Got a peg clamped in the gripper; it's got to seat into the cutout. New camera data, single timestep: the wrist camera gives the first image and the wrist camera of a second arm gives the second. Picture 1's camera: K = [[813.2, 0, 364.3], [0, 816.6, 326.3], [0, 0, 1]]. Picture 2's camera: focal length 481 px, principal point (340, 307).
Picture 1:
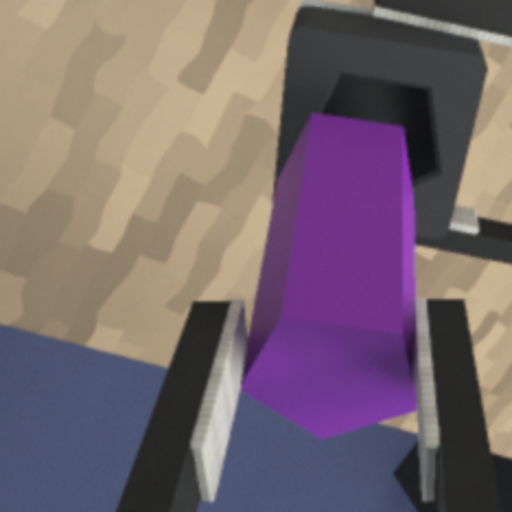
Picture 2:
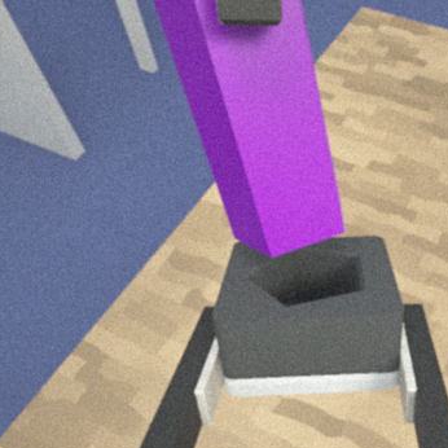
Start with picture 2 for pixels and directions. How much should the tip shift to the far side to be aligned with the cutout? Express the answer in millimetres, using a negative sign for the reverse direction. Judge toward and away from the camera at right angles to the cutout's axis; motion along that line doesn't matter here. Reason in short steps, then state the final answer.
Picture 2: tip at (293, 226), cutout at (308, 272)
Picture 1: tip at (348, 172), cutout at (374, 141)
Let g be the gap along the axis, d the offset away from picture 2's camera, and s the offset to the right in picture 2
s ≈ -3.0 mm
In picture 2 it looks 11.4 mm out along the axis: 0.88 g + 0.48 d + 0.01 s = 11.4
In picture 1 it looks -5.1 mm across the axis (right is positive): -1.0 d + 0.1 s = -5.1
Solving: g = 10.4 mm, d = 4.8 mm
Answer: -4.8

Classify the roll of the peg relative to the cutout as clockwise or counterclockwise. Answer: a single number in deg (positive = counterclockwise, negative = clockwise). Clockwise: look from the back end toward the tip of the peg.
0

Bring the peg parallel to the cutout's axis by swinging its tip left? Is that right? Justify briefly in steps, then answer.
Tip at (293, 226)
30 mm back along its center line: (260, 99)
If it were straight, that would be at (284, 96)
The difference has a component of 23.8 px left
At about 4.68 px/mm, that's 23.8 / 4.68 = 5.1 mm
Its back end leans asin(5.1 / 30) = 10° that way, so its tip points right
Answer: yes

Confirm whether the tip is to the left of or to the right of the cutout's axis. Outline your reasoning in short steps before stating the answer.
Tip at (293, 226), cutout at (308, 272)
Gap along the axis ≈ 10.4 mm
Pushed straight in, it lands at (296, 263)
Its miss has a component of 11.8 px left
Scale that way ≈ 3.91 px/mm
Offset = 11.8 / 3.91 = 3.0 mm
Answer: left
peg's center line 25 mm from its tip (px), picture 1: (342, 250)
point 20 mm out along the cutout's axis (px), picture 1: (373, 181)
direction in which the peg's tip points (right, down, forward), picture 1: [0.03, -0.71, 0.71]
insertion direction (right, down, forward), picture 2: [0.02, 0.84, 0.54]
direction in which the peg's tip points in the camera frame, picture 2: [0.18, 0.81, 0.55]
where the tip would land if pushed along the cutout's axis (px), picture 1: (350, 151)

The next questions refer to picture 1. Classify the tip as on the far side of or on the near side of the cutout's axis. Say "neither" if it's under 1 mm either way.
far side
